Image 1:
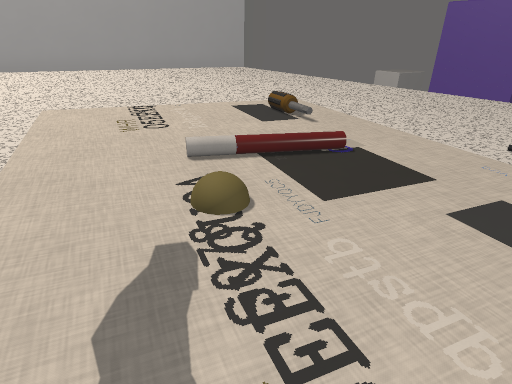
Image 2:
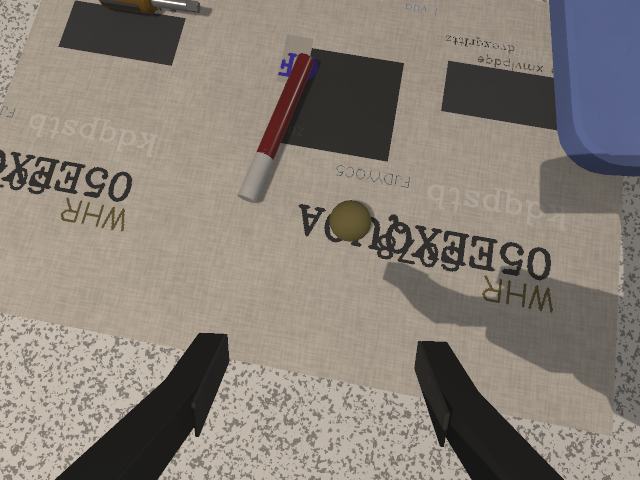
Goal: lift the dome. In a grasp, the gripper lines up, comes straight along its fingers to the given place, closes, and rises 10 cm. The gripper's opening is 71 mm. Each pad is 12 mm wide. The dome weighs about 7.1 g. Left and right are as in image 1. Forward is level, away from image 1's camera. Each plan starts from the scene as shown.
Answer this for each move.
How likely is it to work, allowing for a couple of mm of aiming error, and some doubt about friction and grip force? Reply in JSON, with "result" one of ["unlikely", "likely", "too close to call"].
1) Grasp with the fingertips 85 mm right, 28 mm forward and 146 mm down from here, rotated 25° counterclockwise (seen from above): {"result": "unlikely"}
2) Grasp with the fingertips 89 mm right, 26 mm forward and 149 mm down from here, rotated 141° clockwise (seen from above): {"result": "too close to call"}
